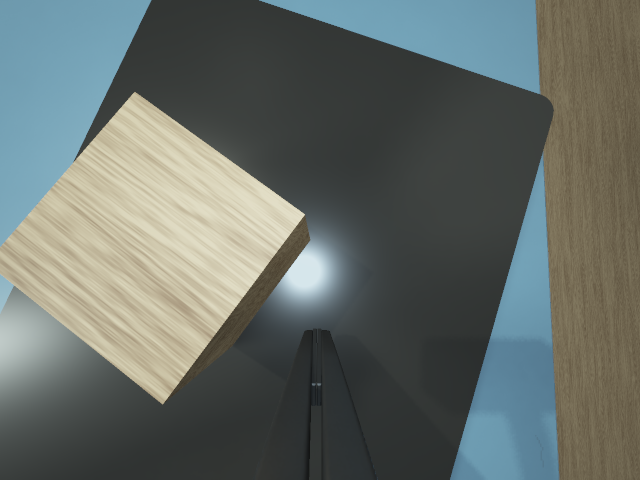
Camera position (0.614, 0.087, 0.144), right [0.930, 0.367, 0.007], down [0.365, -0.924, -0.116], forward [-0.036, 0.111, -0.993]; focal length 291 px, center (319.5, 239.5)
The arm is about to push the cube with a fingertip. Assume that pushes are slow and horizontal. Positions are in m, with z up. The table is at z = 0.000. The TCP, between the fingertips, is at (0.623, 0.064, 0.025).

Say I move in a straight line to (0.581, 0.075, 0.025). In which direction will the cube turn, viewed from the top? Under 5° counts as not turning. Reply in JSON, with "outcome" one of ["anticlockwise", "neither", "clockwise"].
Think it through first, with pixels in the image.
The push goes from (317, 337) to (232, 271).
In the image, it goes mostly left.
The center of mass is at (194, 248). Projected to the push's height, it's at (201, 249).
The push's line passes through the center of mass.
Pushing left, through the center of mass, slides it with almost no turn.
Answer: {"outcome": "neither"}
